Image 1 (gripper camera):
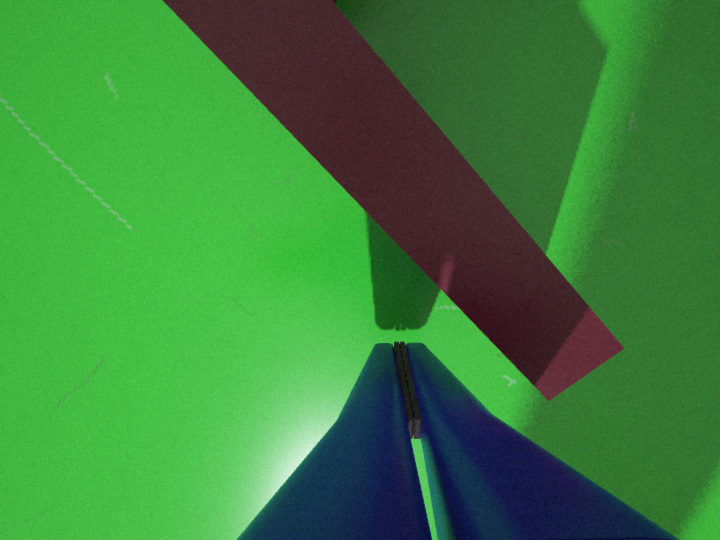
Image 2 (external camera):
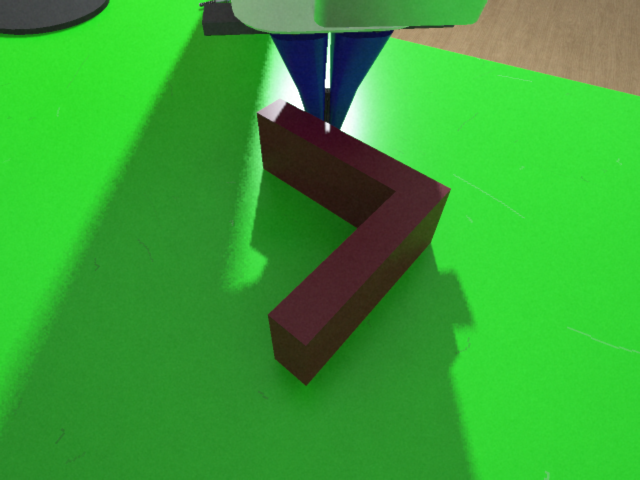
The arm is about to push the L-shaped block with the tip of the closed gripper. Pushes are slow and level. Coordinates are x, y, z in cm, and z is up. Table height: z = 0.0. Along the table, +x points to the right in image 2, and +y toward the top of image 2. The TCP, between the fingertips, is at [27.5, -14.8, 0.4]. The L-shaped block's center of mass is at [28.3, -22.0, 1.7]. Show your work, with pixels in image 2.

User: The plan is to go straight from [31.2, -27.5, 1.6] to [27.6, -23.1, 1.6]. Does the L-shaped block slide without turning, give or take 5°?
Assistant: Center of mass: [347, 218]
Path: [435, 340] to [330, 240]
Looking along the push, its line passes 1.3 cm left of the center of mass.
Pushing on the left turns it clockwise.
Answer: No
